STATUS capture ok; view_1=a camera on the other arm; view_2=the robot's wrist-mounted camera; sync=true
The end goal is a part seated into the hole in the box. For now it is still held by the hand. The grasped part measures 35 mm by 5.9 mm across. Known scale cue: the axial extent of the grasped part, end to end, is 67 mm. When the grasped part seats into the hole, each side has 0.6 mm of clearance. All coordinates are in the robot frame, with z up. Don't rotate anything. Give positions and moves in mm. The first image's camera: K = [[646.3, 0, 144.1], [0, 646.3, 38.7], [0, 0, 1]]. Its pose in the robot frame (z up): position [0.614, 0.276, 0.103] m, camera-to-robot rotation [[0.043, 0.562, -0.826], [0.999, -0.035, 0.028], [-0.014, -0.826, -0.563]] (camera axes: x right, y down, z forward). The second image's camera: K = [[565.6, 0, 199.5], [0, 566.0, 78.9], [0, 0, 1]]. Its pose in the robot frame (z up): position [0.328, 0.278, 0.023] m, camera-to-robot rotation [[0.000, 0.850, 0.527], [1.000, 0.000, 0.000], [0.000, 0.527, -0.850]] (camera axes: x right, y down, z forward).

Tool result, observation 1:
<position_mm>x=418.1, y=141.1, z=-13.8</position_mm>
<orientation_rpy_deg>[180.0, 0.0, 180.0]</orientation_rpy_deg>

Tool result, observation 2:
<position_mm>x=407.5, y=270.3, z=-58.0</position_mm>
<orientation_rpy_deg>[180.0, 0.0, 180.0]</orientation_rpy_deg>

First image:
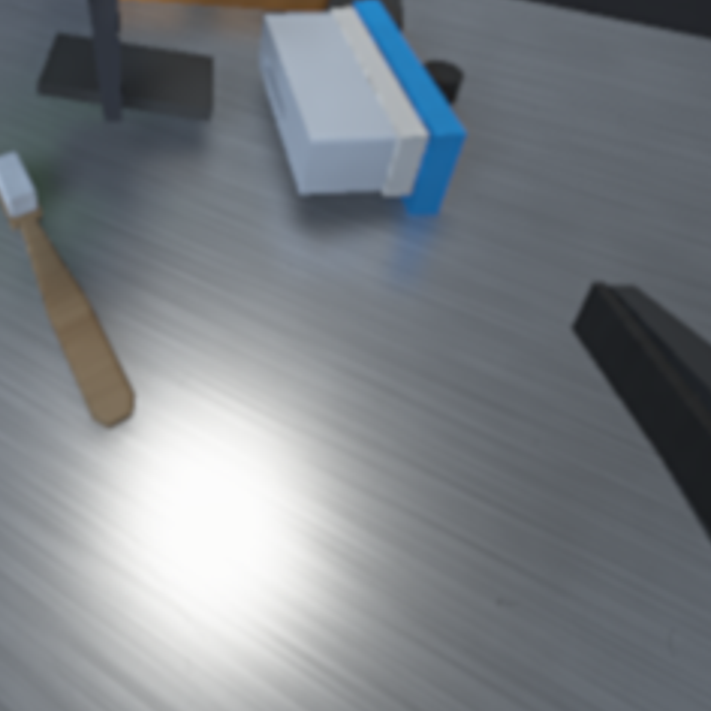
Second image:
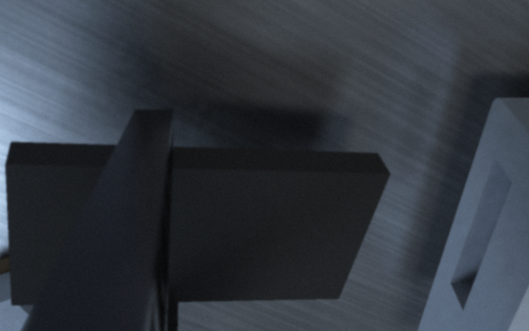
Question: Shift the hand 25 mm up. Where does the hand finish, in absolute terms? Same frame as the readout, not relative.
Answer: x=407.5, y=270.3, z=-33.0
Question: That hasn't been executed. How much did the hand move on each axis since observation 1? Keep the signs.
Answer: x=-10.6, y=129.2, z=-44.2
